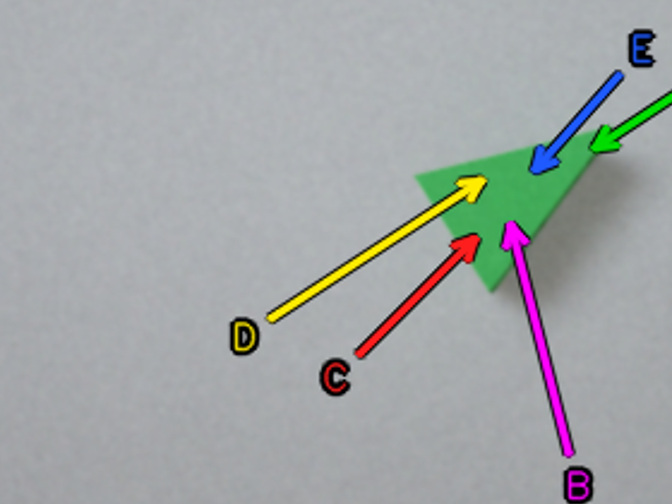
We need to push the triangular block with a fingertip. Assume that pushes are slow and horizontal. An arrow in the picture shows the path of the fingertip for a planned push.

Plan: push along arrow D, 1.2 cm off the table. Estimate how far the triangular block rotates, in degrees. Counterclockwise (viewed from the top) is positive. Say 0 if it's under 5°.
-36
